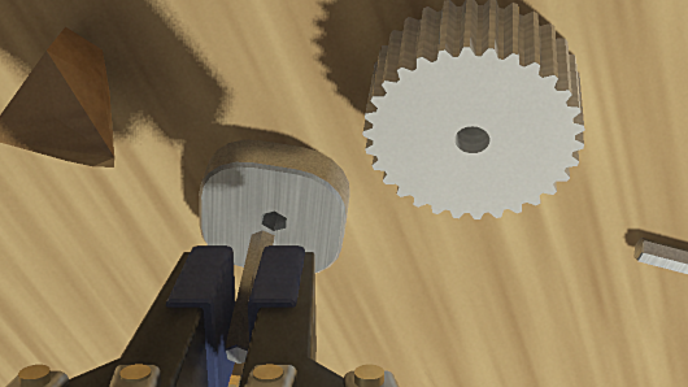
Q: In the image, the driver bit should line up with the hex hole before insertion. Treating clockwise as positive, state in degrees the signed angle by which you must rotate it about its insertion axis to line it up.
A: +6°
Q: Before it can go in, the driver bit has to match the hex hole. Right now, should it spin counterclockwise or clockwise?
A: clockwise
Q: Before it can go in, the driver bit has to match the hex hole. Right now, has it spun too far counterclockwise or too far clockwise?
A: counterclockwise
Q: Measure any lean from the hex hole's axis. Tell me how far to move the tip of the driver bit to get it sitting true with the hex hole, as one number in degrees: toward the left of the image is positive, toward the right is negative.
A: -2°
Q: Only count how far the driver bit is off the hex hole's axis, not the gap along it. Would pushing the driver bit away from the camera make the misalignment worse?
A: No
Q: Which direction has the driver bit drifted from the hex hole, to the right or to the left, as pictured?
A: It has drifted to the left.
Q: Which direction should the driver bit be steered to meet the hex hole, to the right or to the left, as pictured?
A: It should be steered to the right.
